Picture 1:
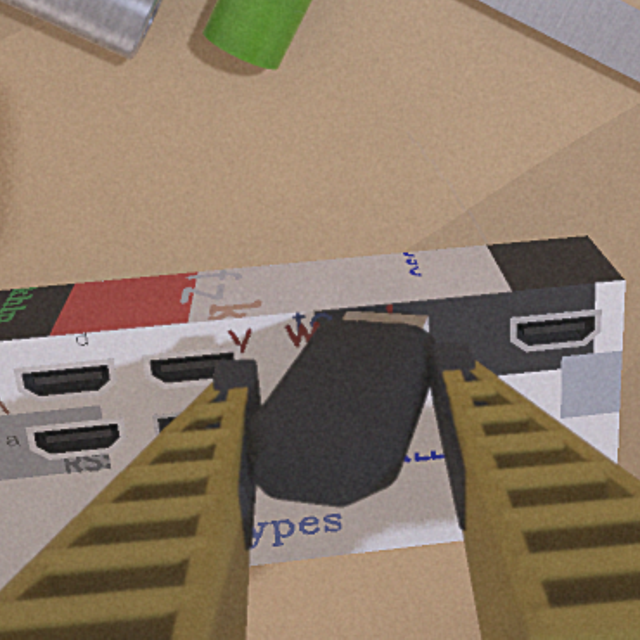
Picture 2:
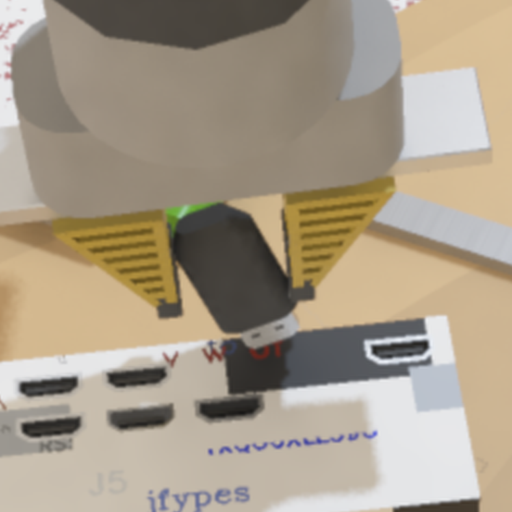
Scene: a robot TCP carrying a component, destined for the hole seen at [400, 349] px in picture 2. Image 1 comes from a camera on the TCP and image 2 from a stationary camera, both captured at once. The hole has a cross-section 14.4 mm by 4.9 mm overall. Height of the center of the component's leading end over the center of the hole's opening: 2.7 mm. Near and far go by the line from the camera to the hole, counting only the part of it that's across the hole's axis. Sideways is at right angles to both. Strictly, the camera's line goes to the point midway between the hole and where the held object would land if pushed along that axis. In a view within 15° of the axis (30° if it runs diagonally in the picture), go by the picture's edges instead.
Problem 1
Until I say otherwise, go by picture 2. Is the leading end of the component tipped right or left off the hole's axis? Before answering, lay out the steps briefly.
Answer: Leading end at [273, 335]
30 mm back along its center line: [225, 256]
If it were straight, that would be at [269, 258]
The difference has a component of 44.6 px left
At about 4.26 px/mm, that's 44.6 / 4.26 = 10.5 mm
Its back end leans asin(10.5 / 30) = 20° that way, so its leading end points right
Answer: right
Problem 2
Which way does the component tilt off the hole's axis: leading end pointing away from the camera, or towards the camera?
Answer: towards
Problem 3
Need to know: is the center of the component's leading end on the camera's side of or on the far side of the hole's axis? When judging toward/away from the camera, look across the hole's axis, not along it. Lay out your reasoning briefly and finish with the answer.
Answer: Picture 2: leading end at [273, 335], hole at [400, 349]
Picture 1: leading end at [388, 325], hole at [555, 331]
Let g be the gap along the axis, d the offset away from picture 2's camera, and s the offset to the right in picture 2
s ≈ -30.6 mm
In picture 2 it looks 3.0 mm out along the axis: 0.59 g + 0.81 d + 0.03 s = 3.0
In picture 1 it looks -14.2 mm out along the axis: 0.59 g - 0.67 d + 0.45 s = -14.2
Solving: g = 2.6 mm, d = 2.9 mm
Answer: far side
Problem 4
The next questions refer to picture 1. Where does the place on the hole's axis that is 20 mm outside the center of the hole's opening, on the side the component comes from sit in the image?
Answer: [596, 399]
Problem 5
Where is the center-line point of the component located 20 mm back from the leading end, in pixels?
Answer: [357, 382]
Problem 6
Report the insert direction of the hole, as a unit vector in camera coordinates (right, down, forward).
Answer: [-0.10, -0.29, 0.95]
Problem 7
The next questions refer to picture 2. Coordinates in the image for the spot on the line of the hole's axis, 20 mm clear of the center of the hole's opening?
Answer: [400, 299]
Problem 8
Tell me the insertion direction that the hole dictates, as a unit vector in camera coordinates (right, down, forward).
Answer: [0.04, 0.67, 0.74]
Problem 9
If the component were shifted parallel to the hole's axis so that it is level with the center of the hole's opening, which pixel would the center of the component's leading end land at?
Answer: [273, 342]
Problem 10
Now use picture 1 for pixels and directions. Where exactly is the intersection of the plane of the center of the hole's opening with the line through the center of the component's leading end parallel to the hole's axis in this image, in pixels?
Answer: [386, 317]
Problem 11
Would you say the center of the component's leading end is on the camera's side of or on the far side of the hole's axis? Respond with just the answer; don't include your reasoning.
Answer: camera's side
